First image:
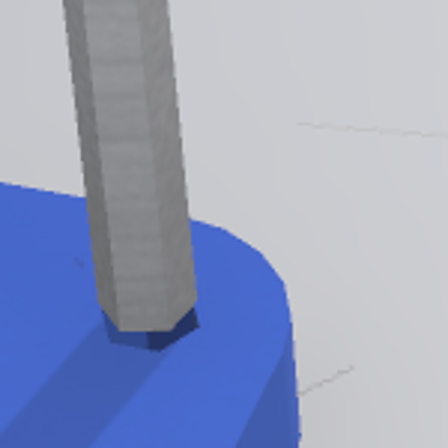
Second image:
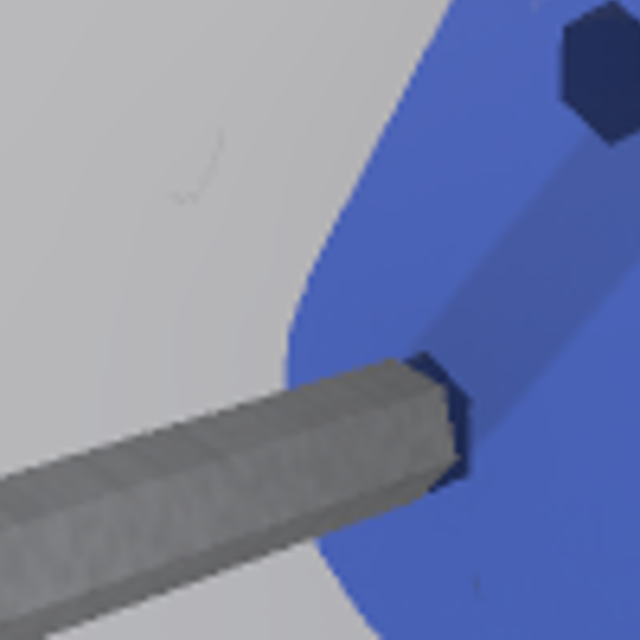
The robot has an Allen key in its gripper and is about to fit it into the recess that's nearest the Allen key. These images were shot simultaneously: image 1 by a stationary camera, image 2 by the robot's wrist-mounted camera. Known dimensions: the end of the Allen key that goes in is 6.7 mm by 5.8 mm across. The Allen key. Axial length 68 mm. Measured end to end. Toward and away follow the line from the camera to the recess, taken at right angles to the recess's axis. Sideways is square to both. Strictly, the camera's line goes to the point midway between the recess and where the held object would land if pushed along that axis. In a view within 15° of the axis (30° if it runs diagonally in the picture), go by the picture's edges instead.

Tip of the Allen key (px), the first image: (148,306)
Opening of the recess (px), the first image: (150,317)
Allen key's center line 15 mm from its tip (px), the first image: (129,133)
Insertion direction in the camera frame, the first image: [0.04, 0.71, 0.70]
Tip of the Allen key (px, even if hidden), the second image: (410,426)
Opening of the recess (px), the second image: (423,423)
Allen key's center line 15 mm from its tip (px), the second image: (211,493)
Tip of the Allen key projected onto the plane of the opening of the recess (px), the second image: (424,422)
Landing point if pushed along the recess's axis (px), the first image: (149,318)

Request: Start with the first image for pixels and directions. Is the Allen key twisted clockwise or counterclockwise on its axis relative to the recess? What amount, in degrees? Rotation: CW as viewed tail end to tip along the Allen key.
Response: 17° counterclockwise

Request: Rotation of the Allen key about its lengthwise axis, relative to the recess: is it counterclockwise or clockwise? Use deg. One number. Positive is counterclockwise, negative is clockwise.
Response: 17

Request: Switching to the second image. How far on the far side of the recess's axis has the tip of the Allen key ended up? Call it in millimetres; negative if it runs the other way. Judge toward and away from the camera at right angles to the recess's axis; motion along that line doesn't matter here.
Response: -0.1

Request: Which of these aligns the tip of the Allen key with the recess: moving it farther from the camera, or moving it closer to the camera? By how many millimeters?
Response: 0.1 mm farther
